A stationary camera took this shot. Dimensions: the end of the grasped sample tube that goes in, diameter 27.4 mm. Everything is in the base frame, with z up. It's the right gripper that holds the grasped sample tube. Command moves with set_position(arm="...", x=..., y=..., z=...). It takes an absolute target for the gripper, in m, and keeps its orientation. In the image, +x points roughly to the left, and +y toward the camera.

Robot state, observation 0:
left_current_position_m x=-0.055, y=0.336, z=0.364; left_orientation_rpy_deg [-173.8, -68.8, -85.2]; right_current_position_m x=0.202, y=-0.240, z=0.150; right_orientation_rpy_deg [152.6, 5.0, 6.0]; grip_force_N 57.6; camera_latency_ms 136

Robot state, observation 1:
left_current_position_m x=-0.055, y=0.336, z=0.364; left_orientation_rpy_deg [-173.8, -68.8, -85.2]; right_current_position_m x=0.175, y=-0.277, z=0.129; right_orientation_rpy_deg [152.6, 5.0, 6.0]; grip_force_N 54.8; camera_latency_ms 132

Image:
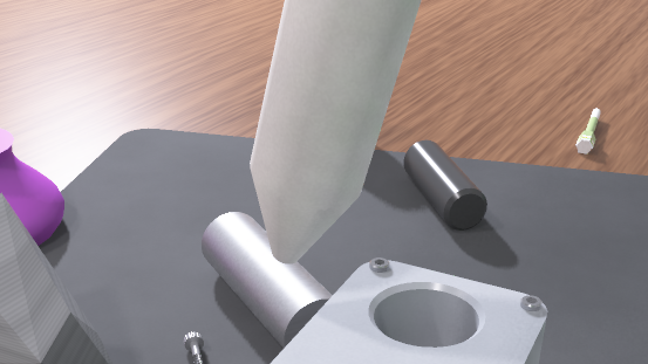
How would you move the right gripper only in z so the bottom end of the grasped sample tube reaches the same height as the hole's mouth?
set_position(arm="right", x=0.175, y=-0.277, z=0.112)
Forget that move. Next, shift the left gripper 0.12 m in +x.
set_position(arm="left", x=0.065, y=0.336, z=0.364)
